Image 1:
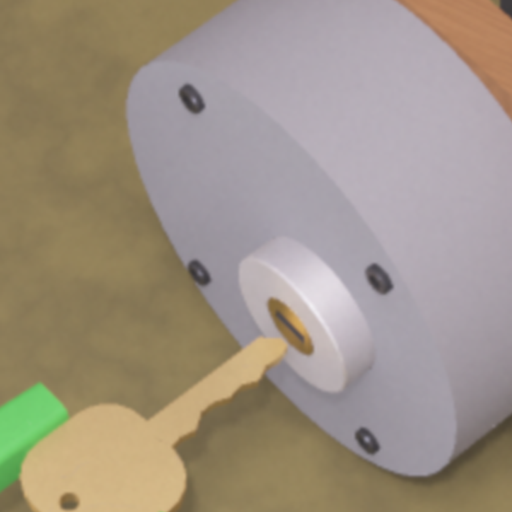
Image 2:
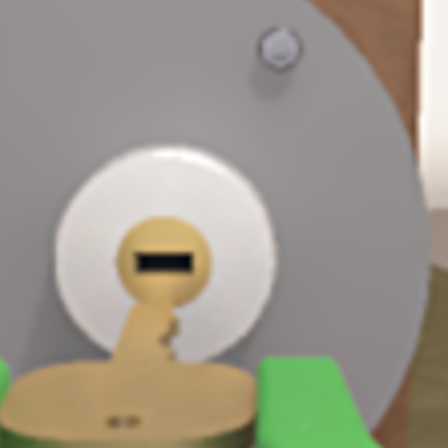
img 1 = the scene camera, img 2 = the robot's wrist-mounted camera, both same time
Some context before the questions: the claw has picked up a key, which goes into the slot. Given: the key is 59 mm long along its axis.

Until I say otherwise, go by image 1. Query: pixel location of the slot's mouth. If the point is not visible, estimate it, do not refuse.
(290, 326)
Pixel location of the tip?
(283, 344)
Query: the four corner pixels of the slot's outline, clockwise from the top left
(276, 308), (305, 336), (304, 344), (276, 316)
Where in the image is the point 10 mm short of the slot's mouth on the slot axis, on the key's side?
(251, 356)
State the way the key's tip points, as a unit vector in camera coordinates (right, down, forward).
[0.77, -0.58, 0.26]
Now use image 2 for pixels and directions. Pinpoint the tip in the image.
(160, 308)
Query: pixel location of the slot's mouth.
(164, 262)
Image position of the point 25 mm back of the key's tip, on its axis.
(145, 358)
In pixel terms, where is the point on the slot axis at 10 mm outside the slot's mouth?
(159, 279)
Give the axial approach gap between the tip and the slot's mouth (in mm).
1.2
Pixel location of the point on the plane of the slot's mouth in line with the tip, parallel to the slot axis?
(160, 306)
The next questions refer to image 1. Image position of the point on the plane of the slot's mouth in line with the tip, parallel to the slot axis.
(288, 341)
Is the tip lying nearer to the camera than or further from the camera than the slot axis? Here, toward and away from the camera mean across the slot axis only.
further
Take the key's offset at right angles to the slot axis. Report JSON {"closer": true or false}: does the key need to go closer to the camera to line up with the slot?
{"closer": true}
